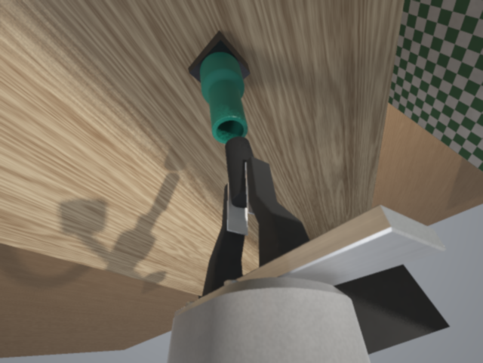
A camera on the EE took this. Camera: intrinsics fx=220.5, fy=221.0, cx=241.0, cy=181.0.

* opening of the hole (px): [230, 131]
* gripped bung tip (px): [237, 145]
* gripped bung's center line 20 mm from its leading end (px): [242, 170]
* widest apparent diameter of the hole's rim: 28 px
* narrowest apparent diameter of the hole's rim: 21 px
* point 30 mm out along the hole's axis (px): [235, 165]
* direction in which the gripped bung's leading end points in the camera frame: [-0.16, -0.81, 0.56]
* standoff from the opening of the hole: 12 mm
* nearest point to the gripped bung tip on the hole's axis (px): [232, 143]
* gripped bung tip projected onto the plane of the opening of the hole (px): [235, 133]
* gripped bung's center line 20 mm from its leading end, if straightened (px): [241, 169]
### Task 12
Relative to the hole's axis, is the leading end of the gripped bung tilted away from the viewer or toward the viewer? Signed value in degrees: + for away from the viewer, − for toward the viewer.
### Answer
-1
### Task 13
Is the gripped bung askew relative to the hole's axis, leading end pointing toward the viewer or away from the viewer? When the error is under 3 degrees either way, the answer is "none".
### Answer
none
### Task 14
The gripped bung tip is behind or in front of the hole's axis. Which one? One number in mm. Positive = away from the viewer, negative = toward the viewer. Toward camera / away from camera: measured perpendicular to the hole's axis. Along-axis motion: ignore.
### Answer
3
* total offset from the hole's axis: 4 mm
